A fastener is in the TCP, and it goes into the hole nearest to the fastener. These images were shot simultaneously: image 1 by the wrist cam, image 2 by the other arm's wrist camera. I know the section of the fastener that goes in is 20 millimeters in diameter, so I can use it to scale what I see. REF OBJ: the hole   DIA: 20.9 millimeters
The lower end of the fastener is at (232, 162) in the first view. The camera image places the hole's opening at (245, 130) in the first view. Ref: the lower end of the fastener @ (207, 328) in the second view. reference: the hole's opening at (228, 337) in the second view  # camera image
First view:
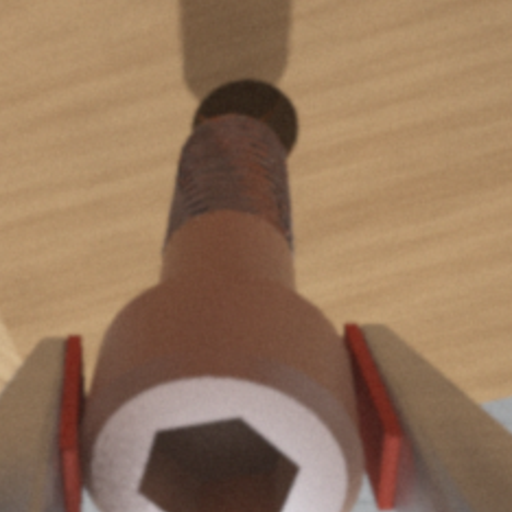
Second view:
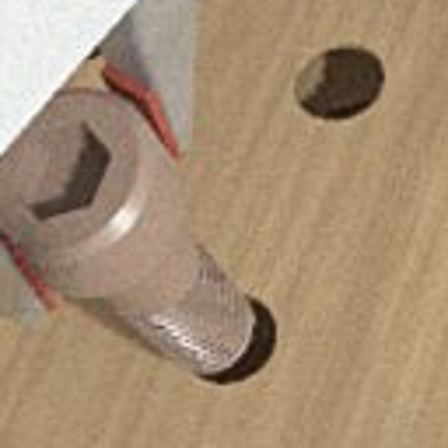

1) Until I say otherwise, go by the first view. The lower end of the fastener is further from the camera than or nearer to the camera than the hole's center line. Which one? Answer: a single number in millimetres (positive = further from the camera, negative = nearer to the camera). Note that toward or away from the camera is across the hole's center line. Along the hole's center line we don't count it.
0.3
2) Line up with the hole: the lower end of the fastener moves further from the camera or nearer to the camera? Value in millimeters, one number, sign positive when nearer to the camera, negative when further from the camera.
0.3
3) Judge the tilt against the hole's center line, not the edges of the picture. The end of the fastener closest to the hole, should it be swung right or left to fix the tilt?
It should be swung left.
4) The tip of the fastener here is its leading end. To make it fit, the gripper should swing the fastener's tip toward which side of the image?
Left
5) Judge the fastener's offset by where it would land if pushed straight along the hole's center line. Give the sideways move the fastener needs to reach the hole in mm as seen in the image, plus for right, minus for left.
+3.5 mm
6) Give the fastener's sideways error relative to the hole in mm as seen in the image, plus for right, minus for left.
-3.5 mm
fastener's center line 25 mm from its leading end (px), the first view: (229, 231)
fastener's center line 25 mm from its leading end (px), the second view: (167, 285)
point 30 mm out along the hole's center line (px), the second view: (191, 275)
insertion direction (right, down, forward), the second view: [0.03, 0.43, 0.90]
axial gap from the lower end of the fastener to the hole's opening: 12.5 mm
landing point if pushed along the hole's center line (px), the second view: (222, 352)
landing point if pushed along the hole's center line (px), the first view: (227, 135)
